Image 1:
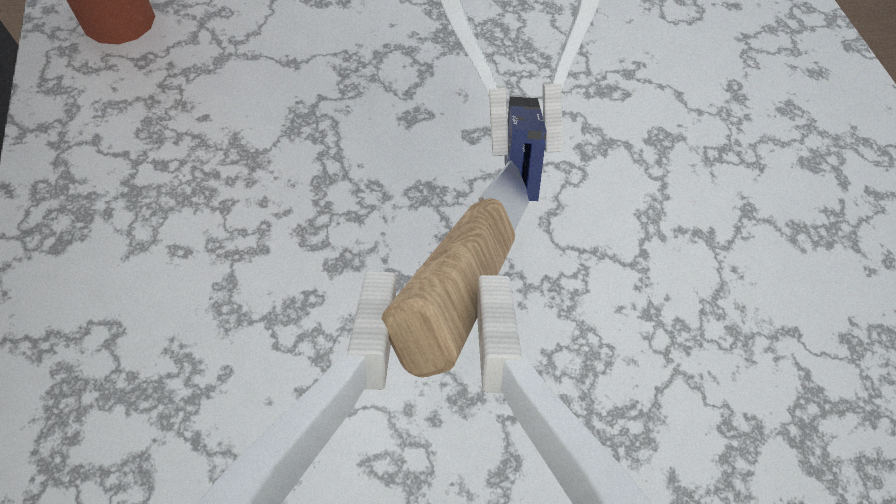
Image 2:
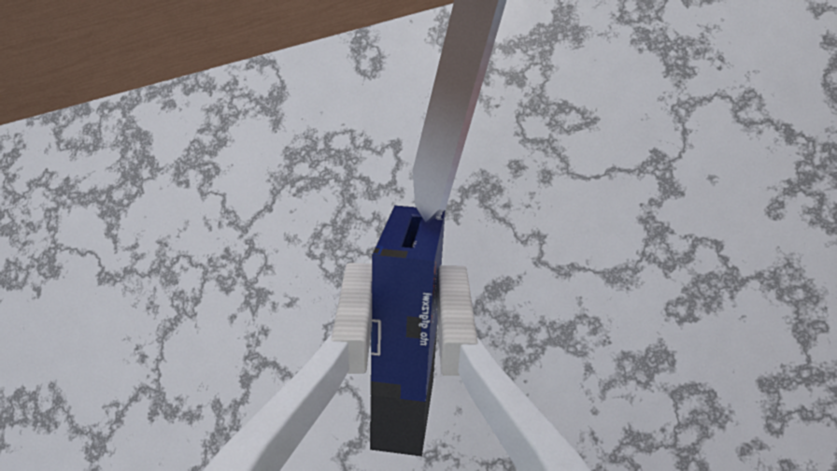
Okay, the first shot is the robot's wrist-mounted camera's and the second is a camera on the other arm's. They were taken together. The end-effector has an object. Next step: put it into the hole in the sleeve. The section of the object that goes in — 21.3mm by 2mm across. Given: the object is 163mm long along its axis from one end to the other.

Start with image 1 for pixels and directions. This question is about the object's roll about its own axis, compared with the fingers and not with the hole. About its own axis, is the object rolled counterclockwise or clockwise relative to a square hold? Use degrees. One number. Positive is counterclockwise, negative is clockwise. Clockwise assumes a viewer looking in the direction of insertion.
27

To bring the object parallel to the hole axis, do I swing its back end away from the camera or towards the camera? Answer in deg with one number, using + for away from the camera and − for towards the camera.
9

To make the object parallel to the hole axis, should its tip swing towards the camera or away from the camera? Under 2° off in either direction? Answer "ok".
Towards

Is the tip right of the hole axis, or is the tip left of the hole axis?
Left

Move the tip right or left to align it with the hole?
Right

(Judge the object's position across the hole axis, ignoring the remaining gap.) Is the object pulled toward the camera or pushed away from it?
pushed

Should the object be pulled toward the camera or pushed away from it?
pulled

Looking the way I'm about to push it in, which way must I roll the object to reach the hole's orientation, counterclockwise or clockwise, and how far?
Clockwise, 28°.

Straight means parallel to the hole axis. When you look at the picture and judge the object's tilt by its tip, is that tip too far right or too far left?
The tip is too far right.

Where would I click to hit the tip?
[521, 178]

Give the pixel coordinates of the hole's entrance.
[525, 166]

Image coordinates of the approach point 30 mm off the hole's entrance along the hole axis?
[529, 190]

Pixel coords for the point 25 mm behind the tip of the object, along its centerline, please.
[512, 191]

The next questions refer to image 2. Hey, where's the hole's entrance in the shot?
[412, 229]

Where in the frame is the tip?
[421, 213]

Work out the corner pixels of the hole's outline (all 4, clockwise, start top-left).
[412, 214], [422, 215], [412, 247], [401, 246]

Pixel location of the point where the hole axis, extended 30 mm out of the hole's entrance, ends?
[416, 123]

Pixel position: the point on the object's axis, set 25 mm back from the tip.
[443, 132]

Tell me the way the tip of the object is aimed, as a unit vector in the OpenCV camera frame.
[-0.22, 0.82, 0.52]

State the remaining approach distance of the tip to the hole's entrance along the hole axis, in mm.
3.2 mm

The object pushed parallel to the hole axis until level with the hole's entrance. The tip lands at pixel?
[421, 223]

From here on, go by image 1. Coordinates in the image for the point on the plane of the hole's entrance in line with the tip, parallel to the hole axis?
[520, 175]
